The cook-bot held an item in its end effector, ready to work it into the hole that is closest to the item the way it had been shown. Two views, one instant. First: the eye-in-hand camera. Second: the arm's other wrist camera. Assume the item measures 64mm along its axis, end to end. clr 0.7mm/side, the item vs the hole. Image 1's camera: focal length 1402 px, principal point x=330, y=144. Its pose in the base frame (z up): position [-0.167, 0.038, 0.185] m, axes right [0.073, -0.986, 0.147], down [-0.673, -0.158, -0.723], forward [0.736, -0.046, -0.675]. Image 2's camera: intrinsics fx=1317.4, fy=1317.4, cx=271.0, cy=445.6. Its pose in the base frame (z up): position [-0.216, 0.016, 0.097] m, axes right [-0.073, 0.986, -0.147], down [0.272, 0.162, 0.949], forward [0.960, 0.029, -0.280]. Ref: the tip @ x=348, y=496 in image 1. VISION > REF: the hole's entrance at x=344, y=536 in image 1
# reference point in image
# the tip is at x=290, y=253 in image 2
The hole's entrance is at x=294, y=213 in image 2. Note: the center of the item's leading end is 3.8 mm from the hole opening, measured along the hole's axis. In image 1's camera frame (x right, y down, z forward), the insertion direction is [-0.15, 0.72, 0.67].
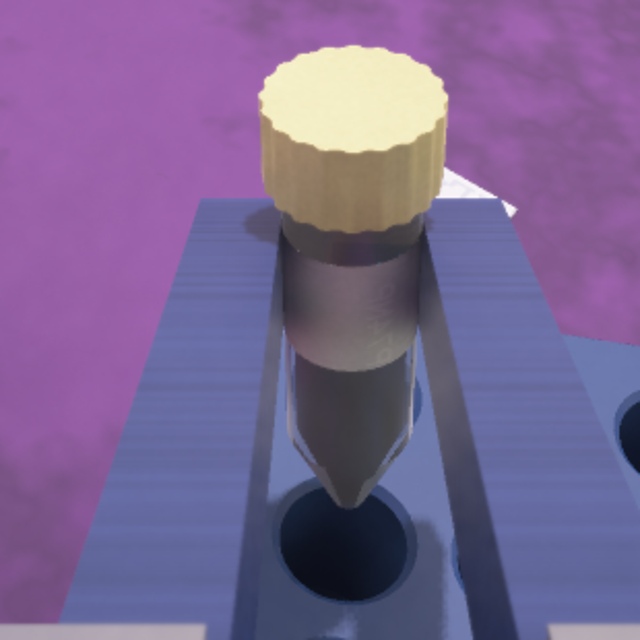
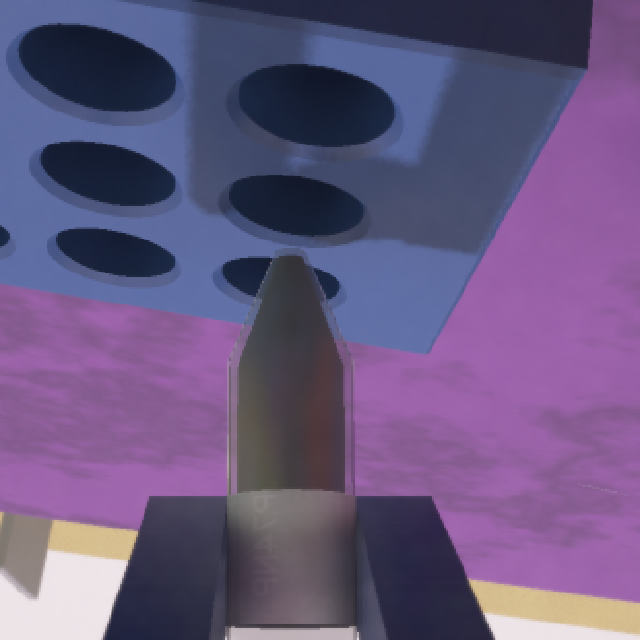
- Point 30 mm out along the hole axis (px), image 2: x=258, y=439
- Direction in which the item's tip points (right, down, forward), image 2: [0.00, -0.99, 0.17]
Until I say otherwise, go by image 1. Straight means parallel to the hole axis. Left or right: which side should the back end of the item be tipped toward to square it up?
Right
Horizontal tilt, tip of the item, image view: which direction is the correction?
Left
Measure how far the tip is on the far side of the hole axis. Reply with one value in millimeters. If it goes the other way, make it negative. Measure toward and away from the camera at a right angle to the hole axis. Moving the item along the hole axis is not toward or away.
4
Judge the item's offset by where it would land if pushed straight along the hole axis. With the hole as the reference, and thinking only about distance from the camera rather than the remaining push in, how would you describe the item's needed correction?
Closer to the camera
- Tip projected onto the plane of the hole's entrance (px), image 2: x=294, y=226
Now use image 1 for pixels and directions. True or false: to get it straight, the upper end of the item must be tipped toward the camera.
True
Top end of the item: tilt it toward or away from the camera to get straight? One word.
toward
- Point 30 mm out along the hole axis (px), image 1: x=384, y=400
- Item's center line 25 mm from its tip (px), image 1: x=350, y=361
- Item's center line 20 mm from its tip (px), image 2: x=290, y=406
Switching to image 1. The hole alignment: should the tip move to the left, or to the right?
Right
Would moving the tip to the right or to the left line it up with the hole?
Right
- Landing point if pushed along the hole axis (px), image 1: x=344, y=512
